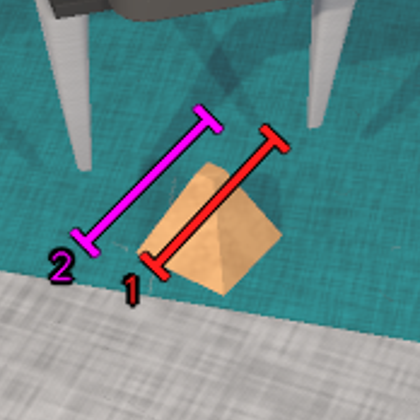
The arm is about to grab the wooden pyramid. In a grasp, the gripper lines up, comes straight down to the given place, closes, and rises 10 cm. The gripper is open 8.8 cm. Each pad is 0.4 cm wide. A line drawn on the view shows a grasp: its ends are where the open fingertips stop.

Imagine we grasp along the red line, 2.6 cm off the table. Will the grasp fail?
No
